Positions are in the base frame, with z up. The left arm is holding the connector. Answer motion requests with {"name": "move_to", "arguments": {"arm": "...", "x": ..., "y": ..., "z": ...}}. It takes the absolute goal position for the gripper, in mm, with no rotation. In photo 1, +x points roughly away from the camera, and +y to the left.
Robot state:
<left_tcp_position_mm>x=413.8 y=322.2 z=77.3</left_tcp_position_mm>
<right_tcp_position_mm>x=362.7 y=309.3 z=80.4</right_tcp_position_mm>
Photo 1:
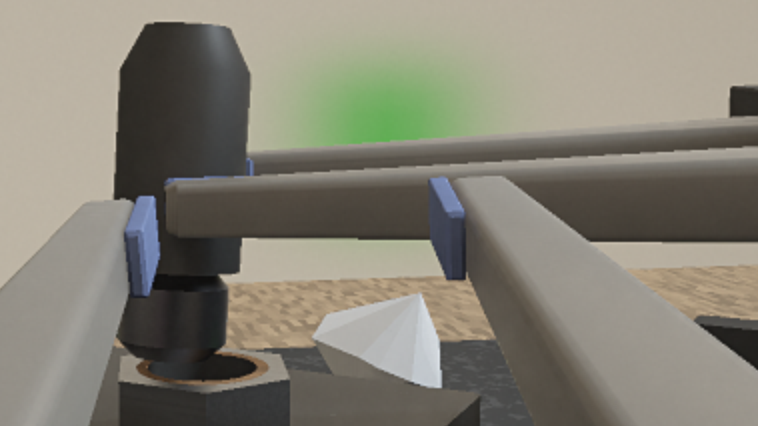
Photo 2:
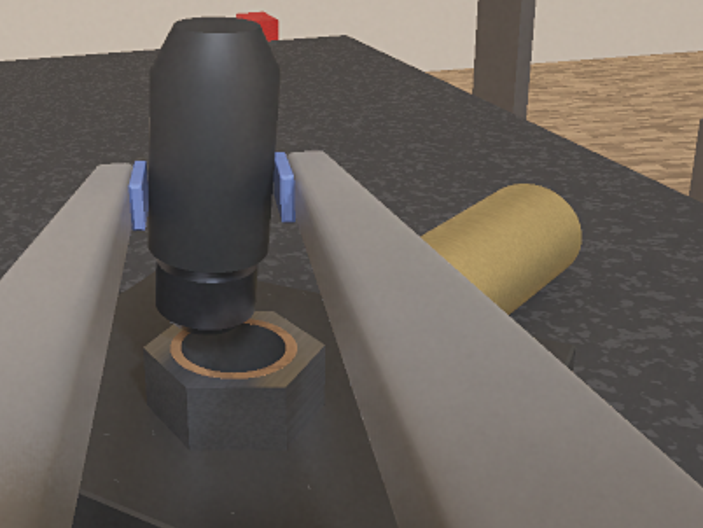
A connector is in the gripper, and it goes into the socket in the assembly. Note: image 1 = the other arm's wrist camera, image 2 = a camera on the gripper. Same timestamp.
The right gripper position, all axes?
x=362.7 y=309.3 z=80.4
